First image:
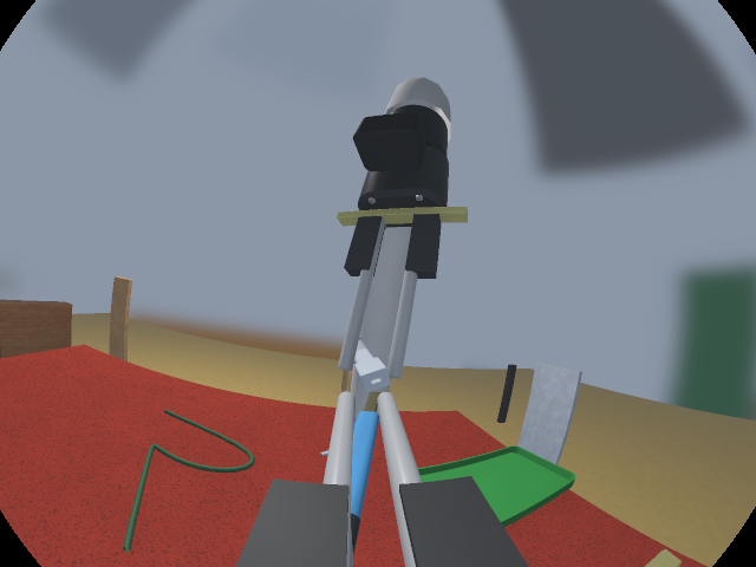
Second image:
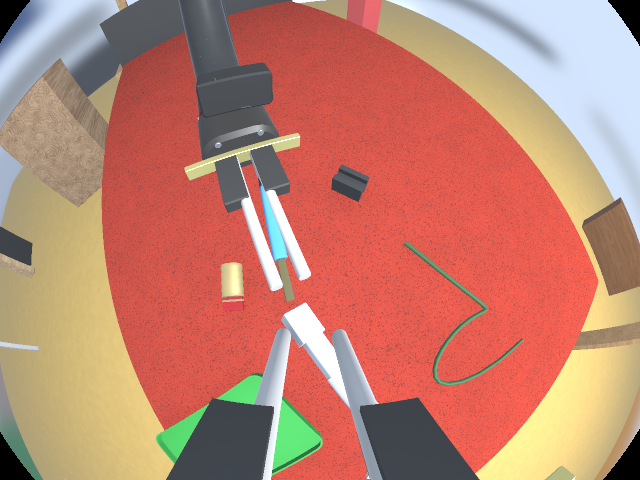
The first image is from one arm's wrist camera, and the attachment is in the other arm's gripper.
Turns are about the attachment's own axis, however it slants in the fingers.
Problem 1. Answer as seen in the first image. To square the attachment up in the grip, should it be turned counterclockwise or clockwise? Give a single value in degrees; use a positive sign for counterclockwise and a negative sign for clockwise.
-16
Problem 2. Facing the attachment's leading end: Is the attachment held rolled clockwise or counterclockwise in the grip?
Counterclockwise
